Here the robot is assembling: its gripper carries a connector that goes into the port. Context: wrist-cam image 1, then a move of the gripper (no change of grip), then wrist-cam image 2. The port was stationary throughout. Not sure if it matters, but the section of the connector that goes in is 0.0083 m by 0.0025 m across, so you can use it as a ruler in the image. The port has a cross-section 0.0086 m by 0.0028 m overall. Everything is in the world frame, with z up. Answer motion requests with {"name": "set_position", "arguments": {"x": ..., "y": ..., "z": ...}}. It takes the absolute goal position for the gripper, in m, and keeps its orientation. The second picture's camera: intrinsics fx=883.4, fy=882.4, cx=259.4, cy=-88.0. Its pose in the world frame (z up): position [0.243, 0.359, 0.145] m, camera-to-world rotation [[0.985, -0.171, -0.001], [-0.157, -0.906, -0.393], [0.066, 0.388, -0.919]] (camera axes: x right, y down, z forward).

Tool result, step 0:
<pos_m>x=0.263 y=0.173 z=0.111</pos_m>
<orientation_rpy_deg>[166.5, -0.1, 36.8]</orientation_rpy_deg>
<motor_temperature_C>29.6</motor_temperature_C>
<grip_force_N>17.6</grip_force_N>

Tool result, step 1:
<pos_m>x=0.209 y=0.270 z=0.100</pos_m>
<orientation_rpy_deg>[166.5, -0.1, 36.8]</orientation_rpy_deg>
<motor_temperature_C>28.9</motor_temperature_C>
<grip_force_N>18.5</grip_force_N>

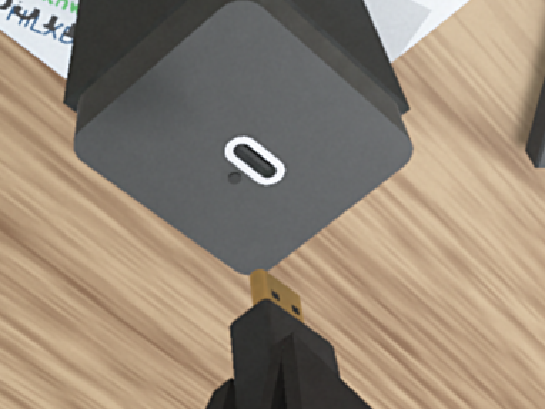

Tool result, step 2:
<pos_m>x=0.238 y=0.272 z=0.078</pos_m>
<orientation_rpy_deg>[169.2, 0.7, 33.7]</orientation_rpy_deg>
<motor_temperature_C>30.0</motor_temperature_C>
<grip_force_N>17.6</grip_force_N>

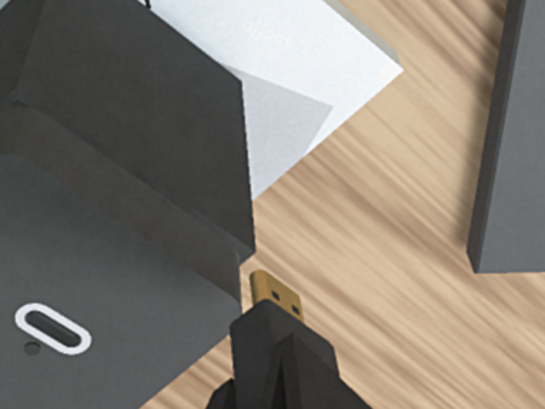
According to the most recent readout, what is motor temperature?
30.0 C
